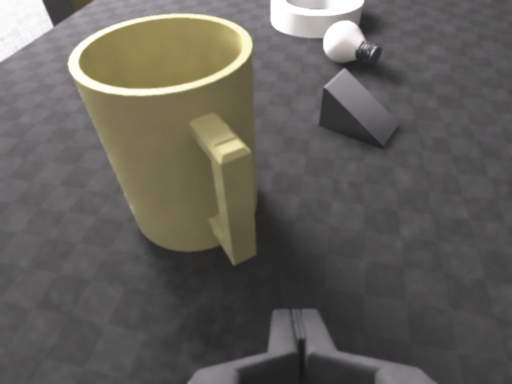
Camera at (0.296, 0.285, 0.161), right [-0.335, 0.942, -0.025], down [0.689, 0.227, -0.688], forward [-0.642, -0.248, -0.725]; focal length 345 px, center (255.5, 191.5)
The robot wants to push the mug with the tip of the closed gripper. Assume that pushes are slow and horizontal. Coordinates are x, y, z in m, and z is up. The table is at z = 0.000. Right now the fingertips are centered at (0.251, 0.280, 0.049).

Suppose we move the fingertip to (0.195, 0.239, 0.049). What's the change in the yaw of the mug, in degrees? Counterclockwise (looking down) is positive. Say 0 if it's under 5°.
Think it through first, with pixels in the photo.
The push goes from (295, 329) to (241, 186).
In the photo, it goes mostly up.
The center of mass is at (189, 154). Projected to the push's height, it's at (187, 144).
The push's line passes right of the center of mass.
Pushing up, right of the center of mass, turns it counterclockwise.
Answer: 6
